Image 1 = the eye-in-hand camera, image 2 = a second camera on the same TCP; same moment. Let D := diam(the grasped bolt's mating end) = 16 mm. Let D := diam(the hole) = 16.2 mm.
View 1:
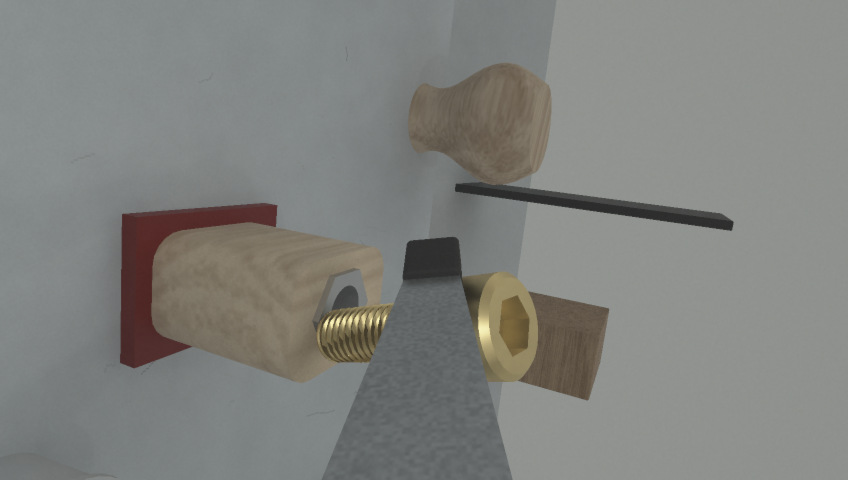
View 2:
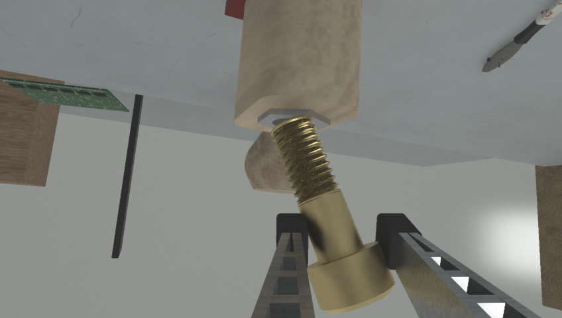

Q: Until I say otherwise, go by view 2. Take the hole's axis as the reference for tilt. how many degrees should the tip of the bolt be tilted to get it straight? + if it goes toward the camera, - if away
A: +5°
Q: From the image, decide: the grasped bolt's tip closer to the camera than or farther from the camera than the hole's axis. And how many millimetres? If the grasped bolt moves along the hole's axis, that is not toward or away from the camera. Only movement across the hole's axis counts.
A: closer, 10.3 mm
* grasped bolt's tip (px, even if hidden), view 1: (335, 335)
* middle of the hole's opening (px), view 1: (345, 310)
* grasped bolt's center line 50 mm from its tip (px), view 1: (474, 327)
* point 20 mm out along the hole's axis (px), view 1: (401, 325)
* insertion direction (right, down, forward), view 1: [-0.90, -0.16, 0.39]
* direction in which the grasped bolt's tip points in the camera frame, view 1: [-0.76, 0.16, 0.62]
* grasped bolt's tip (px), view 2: (290, 125)
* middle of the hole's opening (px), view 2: (293, 124)
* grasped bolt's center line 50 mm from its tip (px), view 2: (345, 264)
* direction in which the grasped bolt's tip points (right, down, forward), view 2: [-0.34, -0.91, 0.24]
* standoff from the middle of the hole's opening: 3.1 mm
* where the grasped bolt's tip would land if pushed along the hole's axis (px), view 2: (291, 116)
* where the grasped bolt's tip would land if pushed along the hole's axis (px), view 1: (327, 333)
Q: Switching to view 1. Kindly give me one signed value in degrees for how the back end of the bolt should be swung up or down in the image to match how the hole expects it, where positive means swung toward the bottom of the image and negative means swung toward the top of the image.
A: +13°
